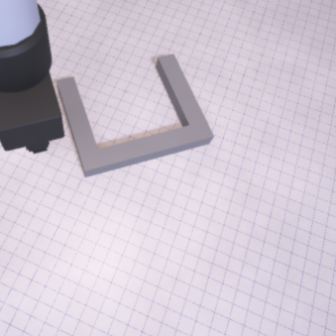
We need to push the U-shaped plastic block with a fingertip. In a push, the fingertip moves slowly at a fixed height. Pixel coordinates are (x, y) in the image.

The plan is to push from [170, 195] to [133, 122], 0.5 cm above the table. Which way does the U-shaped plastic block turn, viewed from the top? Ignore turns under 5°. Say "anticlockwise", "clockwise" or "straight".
straight
